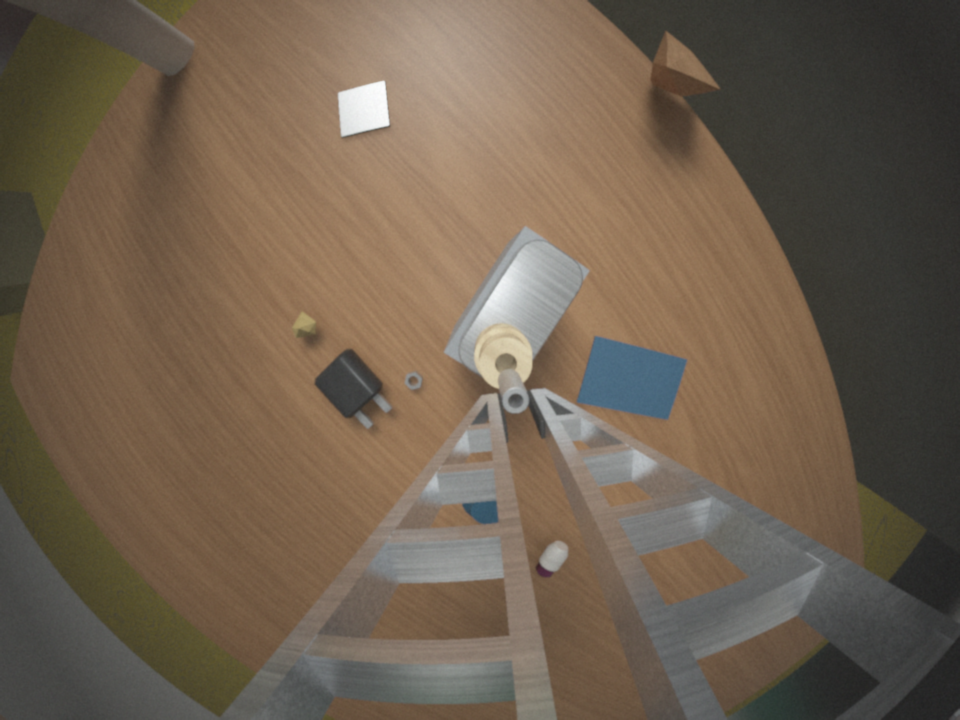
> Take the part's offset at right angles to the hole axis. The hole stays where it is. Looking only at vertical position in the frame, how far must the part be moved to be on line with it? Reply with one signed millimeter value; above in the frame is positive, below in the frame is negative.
+3.4 mm
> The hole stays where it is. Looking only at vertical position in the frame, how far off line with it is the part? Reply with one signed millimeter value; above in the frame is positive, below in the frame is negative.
-3.4 mm
